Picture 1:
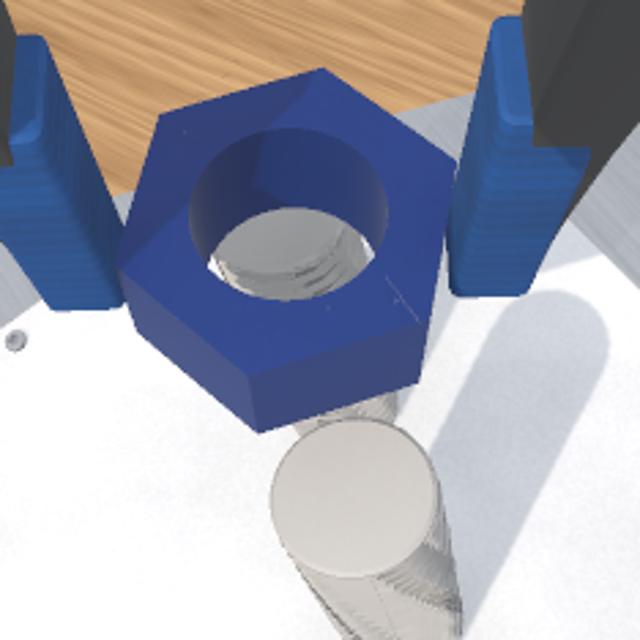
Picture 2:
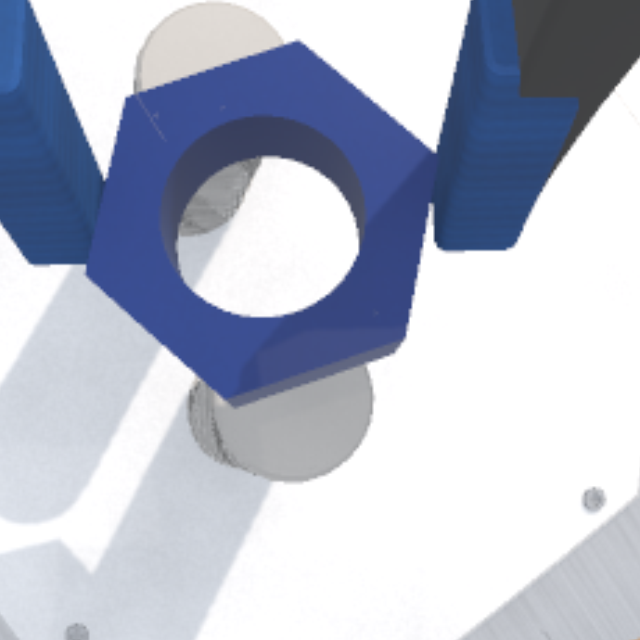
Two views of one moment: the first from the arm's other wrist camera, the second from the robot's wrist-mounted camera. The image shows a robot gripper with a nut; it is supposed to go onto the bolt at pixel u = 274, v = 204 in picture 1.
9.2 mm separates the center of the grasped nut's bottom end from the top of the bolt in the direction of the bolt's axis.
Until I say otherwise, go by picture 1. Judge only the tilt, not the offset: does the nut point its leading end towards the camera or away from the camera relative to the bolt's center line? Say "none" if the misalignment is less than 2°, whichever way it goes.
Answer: Away

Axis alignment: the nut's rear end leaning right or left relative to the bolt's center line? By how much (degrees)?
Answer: Right, 7°

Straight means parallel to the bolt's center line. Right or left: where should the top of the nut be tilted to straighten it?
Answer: left

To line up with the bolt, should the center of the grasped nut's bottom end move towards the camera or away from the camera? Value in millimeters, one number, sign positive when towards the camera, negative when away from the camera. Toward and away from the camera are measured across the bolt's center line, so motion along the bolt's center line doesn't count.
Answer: -17
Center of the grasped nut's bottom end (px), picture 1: x=293, y=285
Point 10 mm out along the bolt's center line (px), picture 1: x=259, y=161
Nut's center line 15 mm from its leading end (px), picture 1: x=288, y=220
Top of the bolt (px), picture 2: x=294, y=399
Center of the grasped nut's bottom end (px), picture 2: x=267, y=245
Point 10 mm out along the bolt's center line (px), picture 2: x=306, y=397
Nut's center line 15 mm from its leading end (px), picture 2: x=263, y=218
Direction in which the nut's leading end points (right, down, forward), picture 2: [0.01, 0.15, 0.99]
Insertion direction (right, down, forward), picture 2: [-0.13, 0.12, 0.98]
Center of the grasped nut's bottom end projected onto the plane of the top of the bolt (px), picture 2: x=259, y=256
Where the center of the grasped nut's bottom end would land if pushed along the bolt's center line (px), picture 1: x=306, y=321

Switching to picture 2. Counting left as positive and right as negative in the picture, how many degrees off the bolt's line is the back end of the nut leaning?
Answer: 8°

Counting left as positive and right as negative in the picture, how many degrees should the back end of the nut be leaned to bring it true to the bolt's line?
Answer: -8°
